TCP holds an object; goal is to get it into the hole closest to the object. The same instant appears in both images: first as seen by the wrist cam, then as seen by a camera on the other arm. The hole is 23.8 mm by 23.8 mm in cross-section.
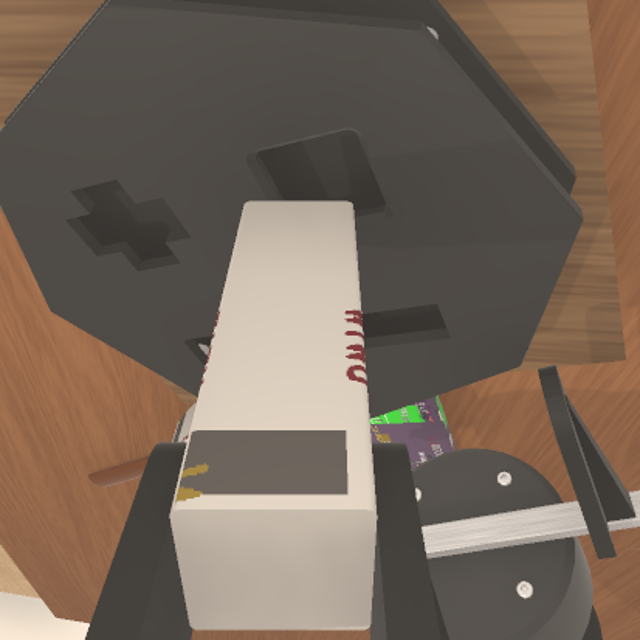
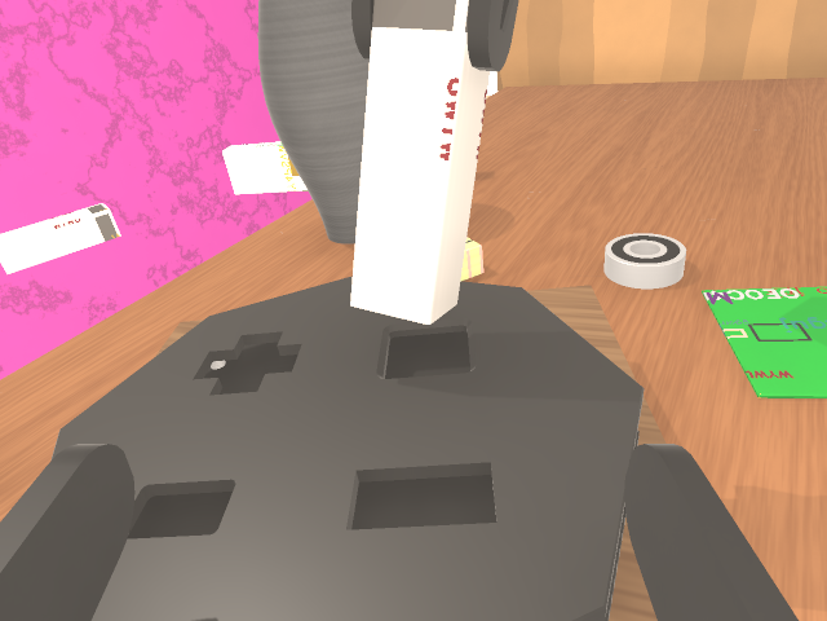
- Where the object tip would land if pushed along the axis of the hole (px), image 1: [310, 198]
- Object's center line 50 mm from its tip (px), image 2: [427, 105]
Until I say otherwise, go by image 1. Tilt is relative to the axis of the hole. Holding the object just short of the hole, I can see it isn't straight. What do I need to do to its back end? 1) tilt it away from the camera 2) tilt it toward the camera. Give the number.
1
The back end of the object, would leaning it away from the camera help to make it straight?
Yes
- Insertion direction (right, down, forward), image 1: [0.13, -0.75, 0.65]
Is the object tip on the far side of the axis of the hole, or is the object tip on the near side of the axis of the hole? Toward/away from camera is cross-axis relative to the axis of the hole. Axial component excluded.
Far side
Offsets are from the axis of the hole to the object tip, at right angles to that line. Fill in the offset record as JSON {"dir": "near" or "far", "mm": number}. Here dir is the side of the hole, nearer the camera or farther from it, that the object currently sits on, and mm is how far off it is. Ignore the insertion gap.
{"dir": "far", "mm": 4.1}
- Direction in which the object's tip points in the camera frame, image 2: [-0.11, 0.94, 0.31]
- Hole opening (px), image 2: [426, 346]
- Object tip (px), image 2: [405, 304]
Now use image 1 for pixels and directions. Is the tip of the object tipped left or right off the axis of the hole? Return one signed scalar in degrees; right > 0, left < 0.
-4
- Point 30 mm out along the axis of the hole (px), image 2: [413, 251]
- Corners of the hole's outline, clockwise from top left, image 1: [250, 157], [353, 132], [388, 215], [294, 233]
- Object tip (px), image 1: [299, 249]
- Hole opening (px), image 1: [321, 187]
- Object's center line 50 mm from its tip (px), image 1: [288, 415]
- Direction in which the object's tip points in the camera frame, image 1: [0.00, -0.53, 0.85]
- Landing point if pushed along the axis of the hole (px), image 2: [413, 353]
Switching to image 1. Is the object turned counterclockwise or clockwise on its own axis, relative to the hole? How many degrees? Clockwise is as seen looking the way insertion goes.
Clockwise, 20 deg
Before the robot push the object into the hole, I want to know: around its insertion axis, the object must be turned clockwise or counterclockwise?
Counterclockwise
